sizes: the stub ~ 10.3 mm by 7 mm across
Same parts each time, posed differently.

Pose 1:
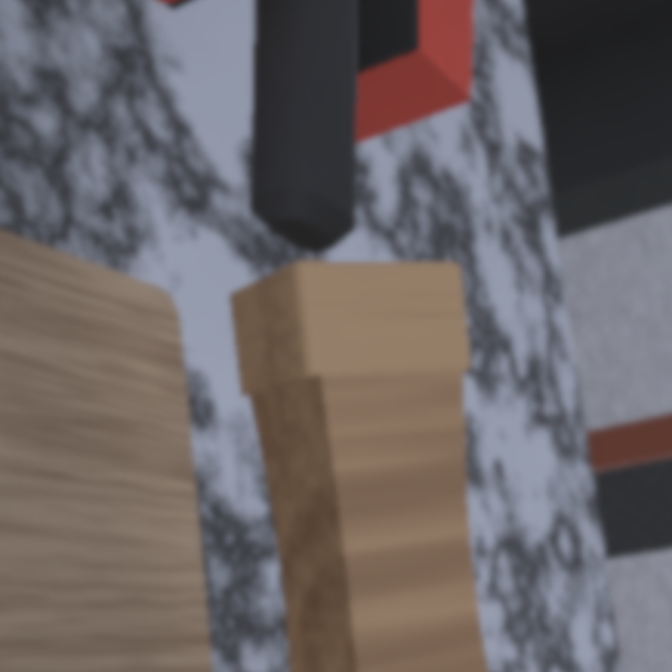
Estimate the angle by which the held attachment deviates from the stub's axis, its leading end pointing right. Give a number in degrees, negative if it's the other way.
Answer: -7

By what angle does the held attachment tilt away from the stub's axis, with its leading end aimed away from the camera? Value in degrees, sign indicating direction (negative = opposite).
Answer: -14

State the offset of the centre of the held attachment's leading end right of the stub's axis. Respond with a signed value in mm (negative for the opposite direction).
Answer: 3.4
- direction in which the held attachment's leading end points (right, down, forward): [-0.11, -0.99, -0.08]

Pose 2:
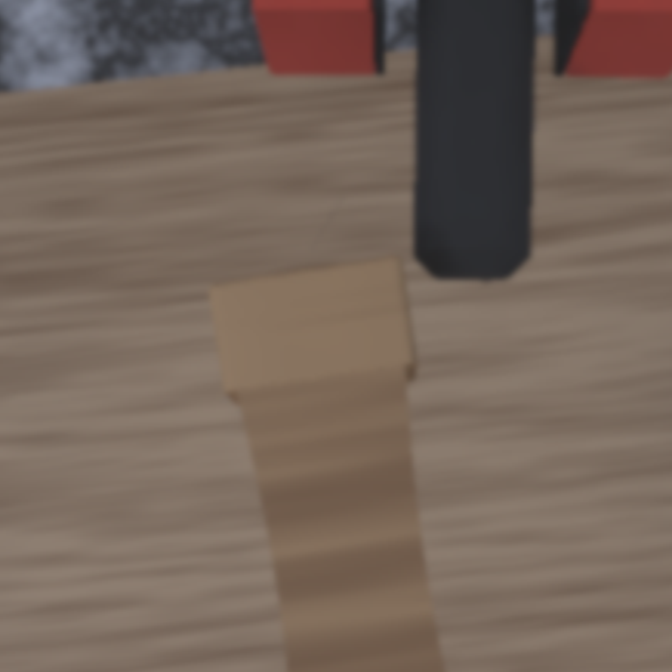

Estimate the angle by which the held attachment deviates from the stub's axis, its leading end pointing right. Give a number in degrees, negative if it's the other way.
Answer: -9

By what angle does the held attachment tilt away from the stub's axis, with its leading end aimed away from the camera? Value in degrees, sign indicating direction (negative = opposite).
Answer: 1

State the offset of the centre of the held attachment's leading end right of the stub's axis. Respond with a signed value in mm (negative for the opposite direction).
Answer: -14.0
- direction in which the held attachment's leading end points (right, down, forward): [-0.15, -0.99, -0.05]

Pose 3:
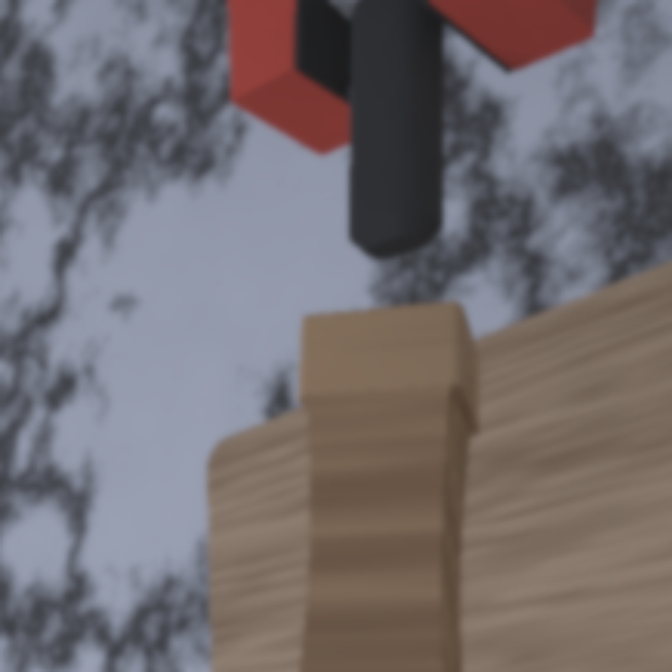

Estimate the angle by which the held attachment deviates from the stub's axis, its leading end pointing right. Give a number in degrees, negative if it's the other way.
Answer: 1

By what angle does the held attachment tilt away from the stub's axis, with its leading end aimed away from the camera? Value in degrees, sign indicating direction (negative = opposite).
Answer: 6

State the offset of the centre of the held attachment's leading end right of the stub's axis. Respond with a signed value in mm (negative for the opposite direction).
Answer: 0.0
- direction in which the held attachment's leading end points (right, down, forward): [0.03, -0.97, 0.26]

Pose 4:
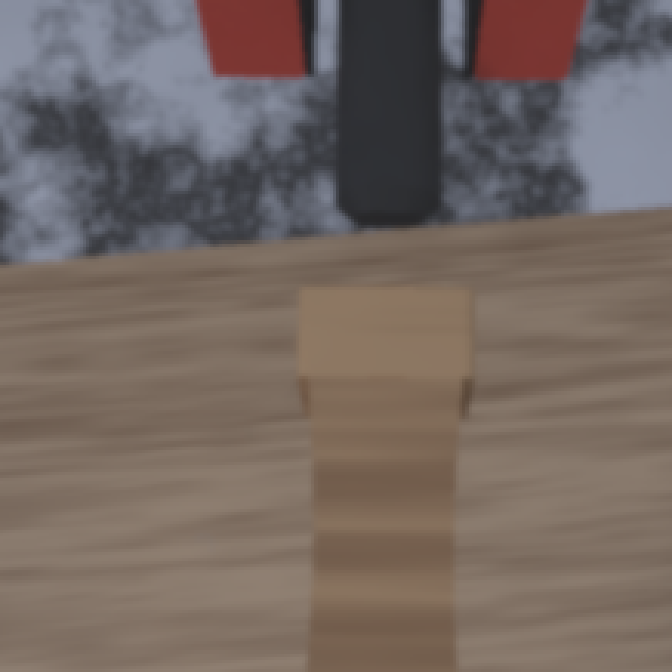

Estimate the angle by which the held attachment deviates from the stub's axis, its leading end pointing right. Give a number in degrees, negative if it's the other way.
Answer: 0

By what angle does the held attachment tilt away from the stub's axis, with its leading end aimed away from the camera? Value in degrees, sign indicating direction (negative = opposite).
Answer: 0

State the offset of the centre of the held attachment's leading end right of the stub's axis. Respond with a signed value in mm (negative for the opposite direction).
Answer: 0.0
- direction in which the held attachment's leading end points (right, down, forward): [0.01, -0.99, 0.15]

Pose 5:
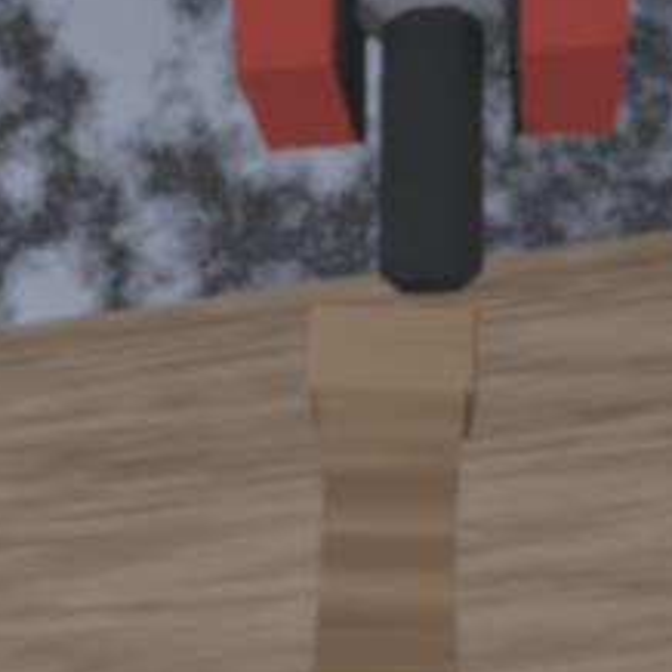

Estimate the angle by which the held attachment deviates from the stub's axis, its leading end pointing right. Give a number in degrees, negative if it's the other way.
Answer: 1

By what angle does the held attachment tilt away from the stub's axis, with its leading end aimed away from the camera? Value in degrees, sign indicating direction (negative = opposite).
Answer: 6

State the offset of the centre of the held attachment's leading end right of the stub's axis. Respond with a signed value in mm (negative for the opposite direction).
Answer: -3.5
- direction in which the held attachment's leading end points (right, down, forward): [0.03, -0.97, 0.25]

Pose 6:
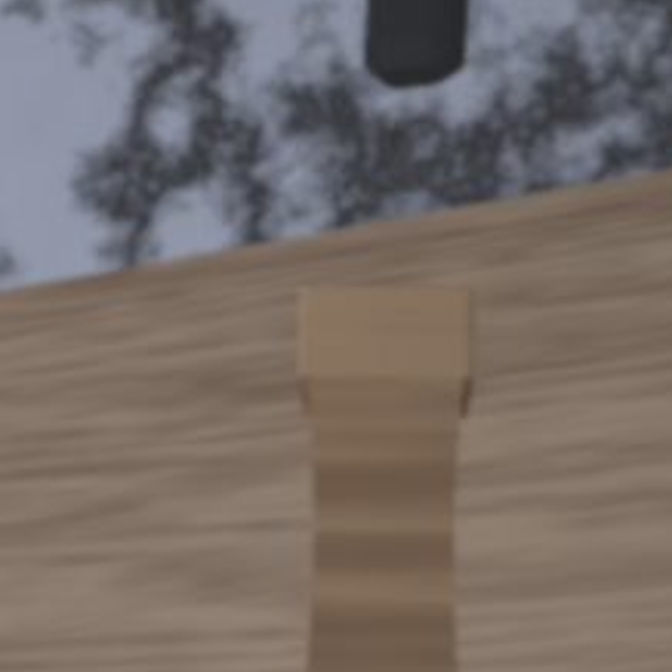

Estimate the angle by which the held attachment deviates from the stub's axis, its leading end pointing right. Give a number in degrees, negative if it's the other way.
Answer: -3

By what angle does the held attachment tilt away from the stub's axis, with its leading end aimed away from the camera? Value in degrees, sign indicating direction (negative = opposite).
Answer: 0

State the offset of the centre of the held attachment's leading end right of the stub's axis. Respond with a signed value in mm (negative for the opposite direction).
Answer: -1.1
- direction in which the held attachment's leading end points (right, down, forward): [0.01, -0.99, 0.15]

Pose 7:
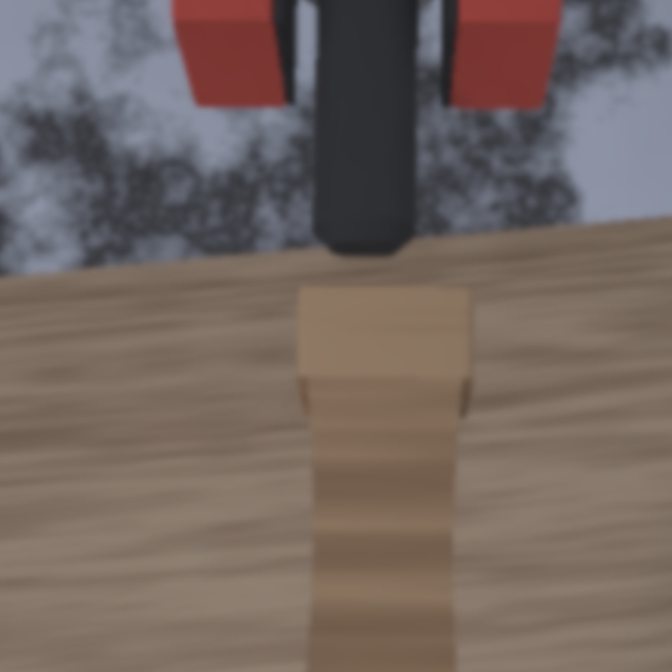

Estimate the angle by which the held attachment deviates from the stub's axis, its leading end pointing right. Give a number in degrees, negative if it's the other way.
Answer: 0

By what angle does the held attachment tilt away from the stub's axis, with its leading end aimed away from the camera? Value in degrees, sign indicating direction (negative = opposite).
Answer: 0

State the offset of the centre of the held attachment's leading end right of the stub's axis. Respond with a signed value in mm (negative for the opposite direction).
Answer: 2.3
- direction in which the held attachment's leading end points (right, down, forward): [0.01, -0.99, 0.15]

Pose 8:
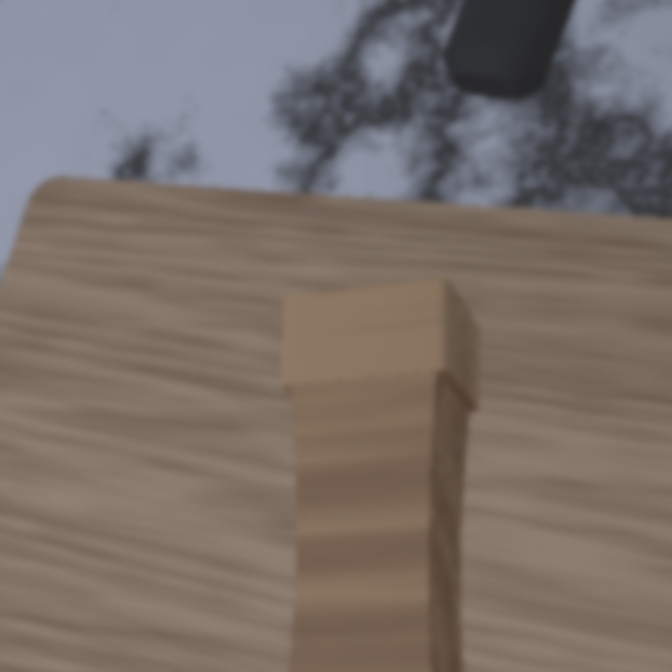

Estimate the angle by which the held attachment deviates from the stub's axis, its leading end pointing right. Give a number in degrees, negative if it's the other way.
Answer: -19

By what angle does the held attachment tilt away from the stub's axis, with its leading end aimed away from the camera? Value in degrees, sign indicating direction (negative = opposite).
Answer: 5

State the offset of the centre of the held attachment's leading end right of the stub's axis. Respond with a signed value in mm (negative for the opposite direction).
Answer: -1.3
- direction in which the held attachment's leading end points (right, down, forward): [0.01, -0.99, 0.15]
